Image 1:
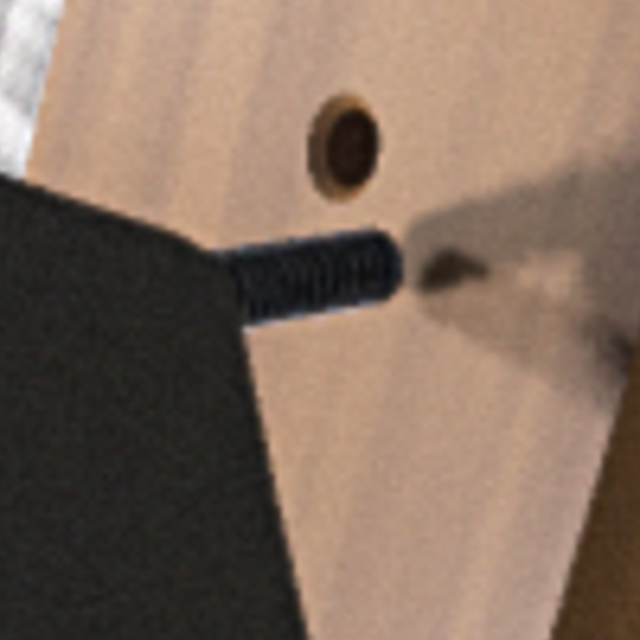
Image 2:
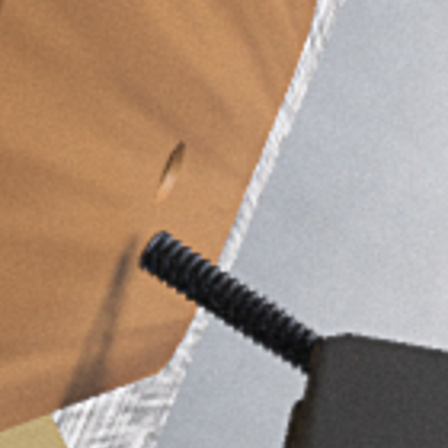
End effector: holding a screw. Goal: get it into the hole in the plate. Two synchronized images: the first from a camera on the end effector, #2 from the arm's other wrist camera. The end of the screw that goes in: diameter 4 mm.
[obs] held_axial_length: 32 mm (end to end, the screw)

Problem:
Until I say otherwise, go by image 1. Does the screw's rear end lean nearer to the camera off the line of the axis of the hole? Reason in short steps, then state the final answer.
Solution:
Tip at (376, 265)
10 mm back along its center line: (238, 287)
If it were straight, that would be at (217, 255)
The difference has a component of 20.4 px nearer to the camera
At about 13.11 px/mm, that's 20.4 / 13.11 = 1.6 mm
Its rear end leans asin(1.6 / 10) = 9° that way, so its tip points further from the camera
Final answer: Yes
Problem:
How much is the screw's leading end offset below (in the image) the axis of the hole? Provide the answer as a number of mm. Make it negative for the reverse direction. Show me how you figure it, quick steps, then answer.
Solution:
Tip at (376, 265), hole at (342, 147)
Gap along the axis ≈ 1.8 mm
Pushed straight in, it lands at (403, 267)
Its miss has a component of 114.1 px toward the bottom of the picture
Scale that way ≈ 19.45 px/mm
Offset = 114.1 / 19.45 = 5.9 mm
Final answer: 5.9
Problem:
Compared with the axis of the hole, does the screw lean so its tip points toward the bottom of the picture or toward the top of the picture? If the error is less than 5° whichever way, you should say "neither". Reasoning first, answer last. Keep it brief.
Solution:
Tip at (376, 265)
10 mm back along its center line: (238, 287)
If it were straight, that would be at (217, 255)
The difference has a component of 29.3 px toward the bottom of the picture
At about 21.23 px/mm, that's 29.3 / 21.23 = 1.4 mm
Its rear end leans asin(1.4 / 10) = 8° that way, so its tip points toward the top of the picture
Final answer: Up
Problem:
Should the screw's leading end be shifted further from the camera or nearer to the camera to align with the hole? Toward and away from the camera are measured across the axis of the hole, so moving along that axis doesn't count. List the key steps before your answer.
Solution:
Image 1: tip at (376, 265), hole at (342, 147)
Image 2: tip at (151, 248), hole at (171, 171)
Let g be the gap along the axis, d the offset away from image 1's camera, and s the offset downward in image 1
s ≈ 5.9 mm
In image 1 it looks -2.3 mm out along the axis: 0.76 g + 0.65 d - 0.02 s = -2.3
In image 2 it looks 6.6 mm across the axis (down is positive): -0.97 d + 0.23 s = 6.6
Solving: g = 1.8 mm, d = -5.4 mm
Final answer: Further
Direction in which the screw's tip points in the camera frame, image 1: [0.75, -0.07, 0.66]
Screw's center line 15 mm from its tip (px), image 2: (299, 346)
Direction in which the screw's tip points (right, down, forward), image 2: [-0.84, -0.55, 0.03]
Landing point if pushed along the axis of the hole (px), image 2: (130, 240)
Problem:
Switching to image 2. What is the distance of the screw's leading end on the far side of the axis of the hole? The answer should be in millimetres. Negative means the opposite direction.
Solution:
-4.2
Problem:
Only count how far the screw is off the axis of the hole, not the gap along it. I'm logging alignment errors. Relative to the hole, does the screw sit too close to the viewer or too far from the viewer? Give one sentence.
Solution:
It sits too close to the viewer.
